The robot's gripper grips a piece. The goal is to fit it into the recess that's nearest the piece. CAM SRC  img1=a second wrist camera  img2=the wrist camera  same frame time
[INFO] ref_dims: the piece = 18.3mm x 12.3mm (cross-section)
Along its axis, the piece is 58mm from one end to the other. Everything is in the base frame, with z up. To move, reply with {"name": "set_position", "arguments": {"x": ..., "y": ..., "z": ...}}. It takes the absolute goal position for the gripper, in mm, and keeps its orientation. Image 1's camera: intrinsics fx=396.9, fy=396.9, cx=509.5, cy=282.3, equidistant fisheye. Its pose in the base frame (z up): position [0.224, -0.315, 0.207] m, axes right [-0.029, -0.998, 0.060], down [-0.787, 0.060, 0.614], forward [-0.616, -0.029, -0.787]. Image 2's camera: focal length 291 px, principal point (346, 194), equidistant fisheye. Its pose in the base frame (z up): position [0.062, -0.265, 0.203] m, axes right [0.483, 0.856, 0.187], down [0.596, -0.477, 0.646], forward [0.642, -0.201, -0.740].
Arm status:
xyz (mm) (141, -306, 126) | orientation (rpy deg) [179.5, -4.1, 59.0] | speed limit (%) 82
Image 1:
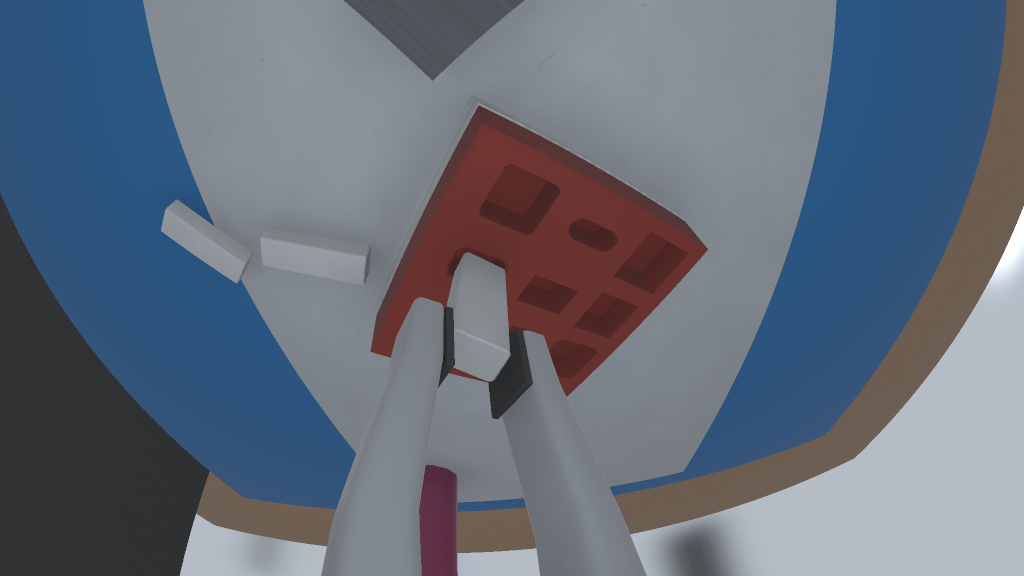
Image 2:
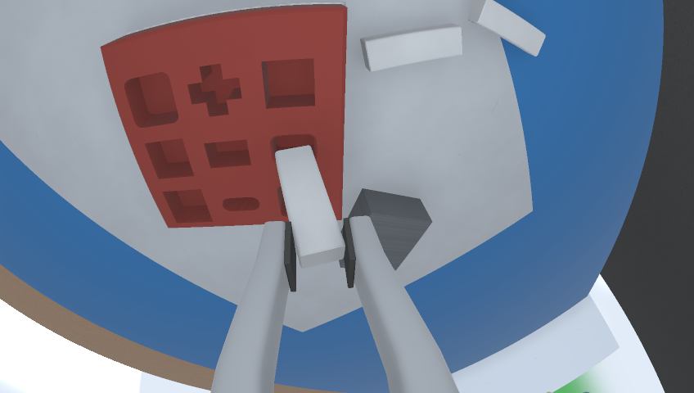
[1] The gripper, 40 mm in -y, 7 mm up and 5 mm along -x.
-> {"name": "set_position", "arguments": {"x": 136, "y": -346, "z": 133}}

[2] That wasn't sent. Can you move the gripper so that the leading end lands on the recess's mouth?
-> {"name": "set_position", "arguments": {"x": 140, "y": -305, "z": 122}}
